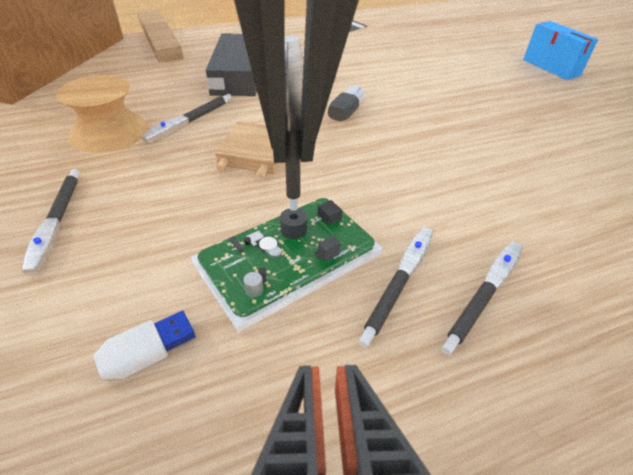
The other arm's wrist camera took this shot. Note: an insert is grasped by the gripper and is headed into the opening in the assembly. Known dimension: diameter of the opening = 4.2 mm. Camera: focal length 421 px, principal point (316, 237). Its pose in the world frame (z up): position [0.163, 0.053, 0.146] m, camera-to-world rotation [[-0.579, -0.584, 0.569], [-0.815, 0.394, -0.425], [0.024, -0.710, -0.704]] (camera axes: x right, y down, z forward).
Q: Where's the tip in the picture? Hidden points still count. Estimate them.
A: (293, 207)

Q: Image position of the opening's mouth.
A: (293, 216)

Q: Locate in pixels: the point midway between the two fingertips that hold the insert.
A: (292, 155)

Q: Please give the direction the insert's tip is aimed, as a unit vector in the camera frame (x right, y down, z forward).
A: [-0.02, 0.71, 0.70]

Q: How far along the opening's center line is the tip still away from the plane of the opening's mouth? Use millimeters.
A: 5 mm

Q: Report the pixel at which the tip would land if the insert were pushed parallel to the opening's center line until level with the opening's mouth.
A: (293, 215)

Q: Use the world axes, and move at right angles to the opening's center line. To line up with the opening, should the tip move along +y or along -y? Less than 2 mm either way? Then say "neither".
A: neither

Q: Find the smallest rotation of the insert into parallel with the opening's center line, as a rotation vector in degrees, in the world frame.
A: [0, 0, 0]

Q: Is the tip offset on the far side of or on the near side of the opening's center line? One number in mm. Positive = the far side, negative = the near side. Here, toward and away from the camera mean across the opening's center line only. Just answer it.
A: +1

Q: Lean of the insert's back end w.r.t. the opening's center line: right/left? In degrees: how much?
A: 0 degrees

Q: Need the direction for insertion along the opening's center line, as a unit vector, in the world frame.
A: [0.00, 0.00, -1.00]

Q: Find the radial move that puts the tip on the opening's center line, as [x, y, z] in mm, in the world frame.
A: [-0.8, 0.6, 0.0]
